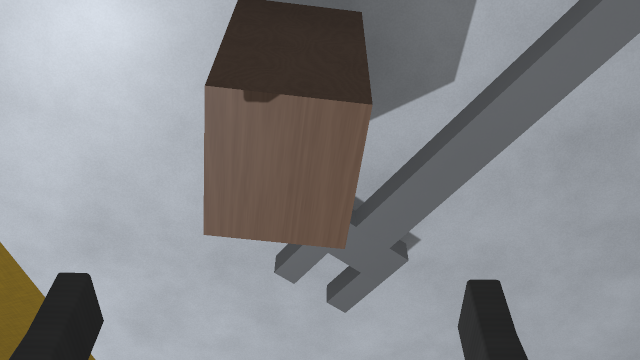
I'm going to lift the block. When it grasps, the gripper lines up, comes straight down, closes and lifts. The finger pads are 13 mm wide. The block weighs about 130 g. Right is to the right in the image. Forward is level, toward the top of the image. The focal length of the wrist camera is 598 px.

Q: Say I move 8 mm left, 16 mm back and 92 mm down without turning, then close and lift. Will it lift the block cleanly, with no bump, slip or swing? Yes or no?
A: Yes
